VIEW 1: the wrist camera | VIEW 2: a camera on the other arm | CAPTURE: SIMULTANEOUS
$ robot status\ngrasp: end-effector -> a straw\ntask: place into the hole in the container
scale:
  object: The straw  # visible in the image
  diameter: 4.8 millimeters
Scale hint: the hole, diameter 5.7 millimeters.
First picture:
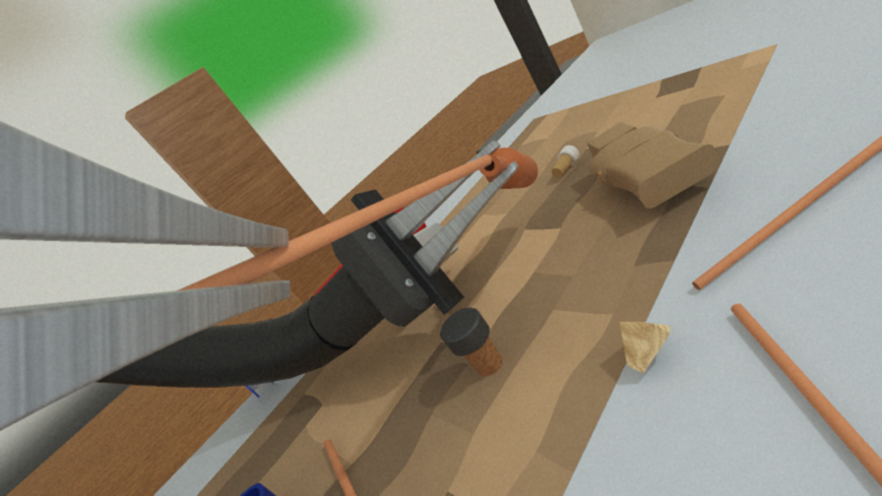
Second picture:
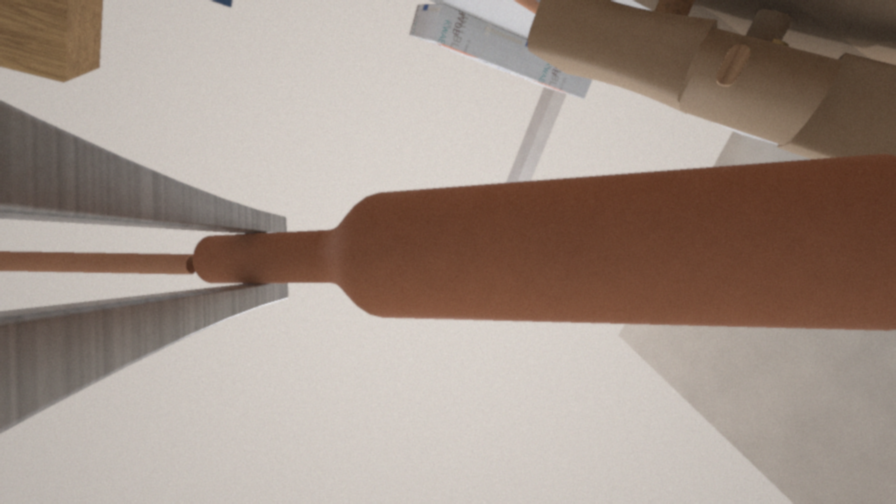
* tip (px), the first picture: (487, 160)
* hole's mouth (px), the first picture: (489, 165)
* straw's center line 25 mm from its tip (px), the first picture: (464, 170)
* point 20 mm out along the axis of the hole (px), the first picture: (480, 163)
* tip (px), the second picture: (191, 264)
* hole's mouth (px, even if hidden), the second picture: (213, 259)
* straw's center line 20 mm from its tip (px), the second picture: (109, 263)
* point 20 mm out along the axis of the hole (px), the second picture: (148, 261)
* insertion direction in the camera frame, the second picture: [0.94, -0.03, -0.33]
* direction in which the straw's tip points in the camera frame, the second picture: [1.00, 0.01, -0.05]
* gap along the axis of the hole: 9 mm
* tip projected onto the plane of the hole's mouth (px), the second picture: (220, 263)
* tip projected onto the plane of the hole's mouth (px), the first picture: (490, 161)

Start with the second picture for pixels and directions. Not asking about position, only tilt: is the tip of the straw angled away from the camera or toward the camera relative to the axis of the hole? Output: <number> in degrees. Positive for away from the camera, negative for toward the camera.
16.6

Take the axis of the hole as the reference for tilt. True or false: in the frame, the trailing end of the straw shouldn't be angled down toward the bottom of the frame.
False

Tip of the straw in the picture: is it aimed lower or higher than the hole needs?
lower

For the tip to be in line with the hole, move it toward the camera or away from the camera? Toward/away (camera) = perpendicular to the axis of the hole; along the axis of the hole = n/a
toward

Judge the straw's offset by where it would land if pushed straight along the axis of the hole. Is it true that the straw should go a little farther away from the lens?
No

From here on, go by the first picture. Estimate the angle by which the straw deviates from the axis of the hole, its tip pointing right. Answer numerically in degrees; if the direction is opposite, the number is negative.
10.7

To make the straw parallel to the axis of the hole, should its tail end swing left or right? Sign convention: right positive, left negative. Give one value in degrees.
10.7
